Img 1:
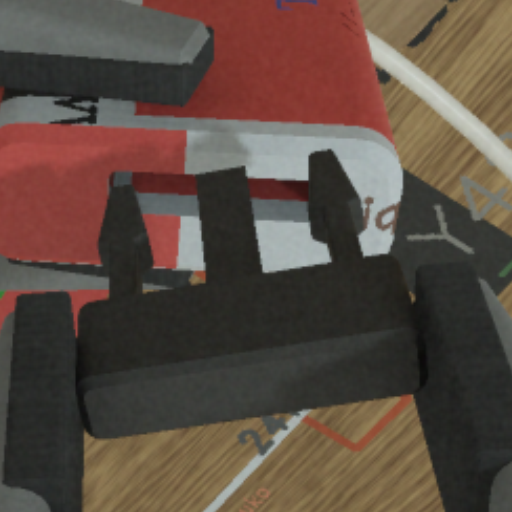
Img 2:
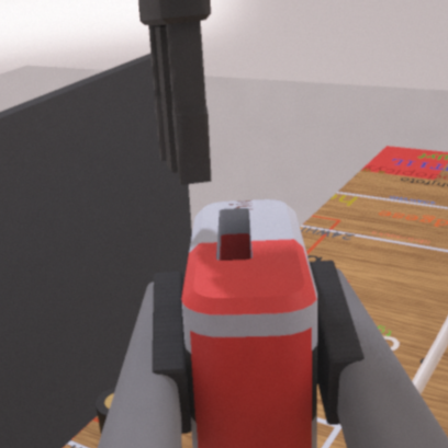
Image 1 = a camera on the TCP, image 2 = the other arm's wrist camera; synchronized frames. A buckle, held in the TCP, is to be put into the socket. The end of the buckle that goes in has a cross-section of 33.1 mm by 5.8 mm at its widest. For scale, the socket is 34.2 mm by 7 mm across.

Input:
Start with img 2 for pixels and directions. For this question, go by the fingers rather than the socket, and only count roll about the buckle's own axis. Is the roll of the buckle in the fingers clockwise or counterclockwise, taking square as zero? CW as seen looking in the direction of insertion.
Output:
Counterclockwise
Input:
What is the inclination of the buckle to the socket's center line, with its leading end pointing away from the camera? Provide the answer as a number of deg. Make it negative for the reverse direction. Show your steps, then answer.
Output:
If it were straight, the buckle would be seen about 77° from end-on
It's seen about 79° from end-on
Its tail end leans 79 - 77 = 2° farther from the camera, so its leading end points closer to the camera
So: -2
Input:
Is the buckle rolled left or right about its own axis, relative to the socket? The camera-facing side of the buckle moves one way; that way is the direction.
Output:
Right
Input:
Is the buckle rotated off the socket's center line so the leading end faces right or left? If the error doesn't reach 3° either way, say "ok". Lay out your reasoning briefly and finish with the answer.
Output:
Leading end at x=183, y=169
30 mm back along its center line: x=171, y=14
If it were straight, that would be at x=173, y=14
The difference has a component of 2.3 px left
At about 5.26 px/mm, that's 2.3 / 5.26 = 0.4 mm
Its tail end leans asin(0.4 / 30) = 1° that way, so its leading end points right
So: ok
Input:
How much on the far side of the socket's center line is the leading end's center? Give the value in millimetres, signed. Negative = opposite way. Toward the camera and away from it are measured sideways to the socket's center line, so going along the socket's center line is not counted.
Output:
-1.1
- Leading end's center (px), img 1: x=223, y=187
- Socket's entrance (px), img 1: x=225, y=197
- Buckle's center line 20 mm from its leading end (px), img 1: x=233, y=266
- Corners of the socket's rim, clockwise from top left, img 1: x=108, y=170, x=347, y=182, x=341, y=224, x=107, y=212
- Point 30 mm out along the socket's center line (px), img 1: x=231, y=314
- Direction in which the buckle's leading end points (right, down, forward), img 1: [0.03, -0.56, 0.83]
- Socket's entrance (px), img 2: x=234, y=231
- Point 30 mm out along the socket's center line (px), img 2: x=228, y=87
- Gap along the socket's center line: 14.5 mm
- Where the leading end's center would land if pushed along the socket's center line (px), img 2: x=188, y=236
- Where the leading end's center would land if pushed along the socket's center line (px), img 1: x=220, y=136
